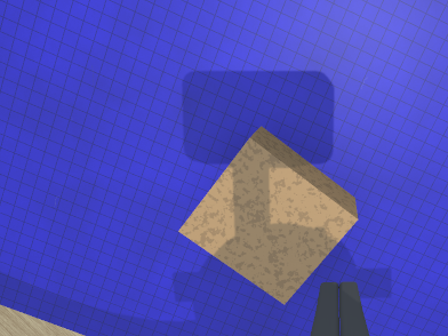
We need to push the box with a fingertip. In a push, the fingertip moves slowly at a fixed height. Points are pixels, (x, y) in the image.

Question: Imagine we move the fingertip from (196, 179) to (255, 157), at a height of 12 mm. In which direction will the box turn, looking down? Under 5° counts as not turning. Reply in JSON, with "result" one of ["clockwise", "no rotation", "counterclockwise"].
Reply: {"result": "clockwise"}
